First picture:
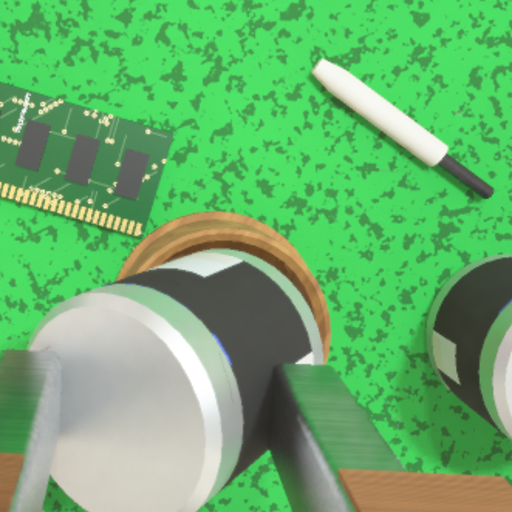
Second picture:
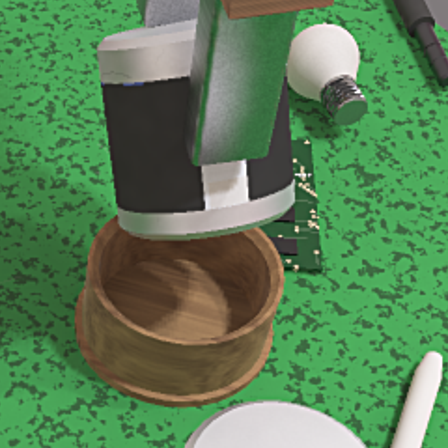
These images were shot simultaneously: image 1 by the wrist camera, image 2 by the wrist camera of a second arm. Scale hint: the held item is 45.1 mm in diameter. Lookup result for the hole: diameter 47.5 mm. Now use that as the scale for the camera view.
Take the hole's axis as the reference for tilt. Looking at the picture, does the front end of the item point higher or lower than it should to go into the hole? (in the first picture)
higher
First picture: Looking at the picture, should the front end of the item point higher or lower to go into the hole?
lower
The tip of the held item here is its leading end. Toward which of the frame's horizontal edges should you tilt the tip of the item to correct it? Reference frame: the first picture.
Toward the bottom edge
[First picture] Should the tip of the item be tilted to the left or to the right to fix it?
The tip should be tilted to the left.
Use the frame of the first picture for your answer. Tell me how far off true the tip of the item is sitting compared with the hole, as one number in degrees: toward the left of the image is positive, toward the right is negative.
-34°
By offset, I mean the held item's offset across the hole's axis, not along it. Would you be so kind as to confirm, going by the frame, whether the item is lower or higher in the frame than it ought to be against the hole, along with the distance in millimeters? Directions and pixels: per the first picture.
Higher, 2.4 mm
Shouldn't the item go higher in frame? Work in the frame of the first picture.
No
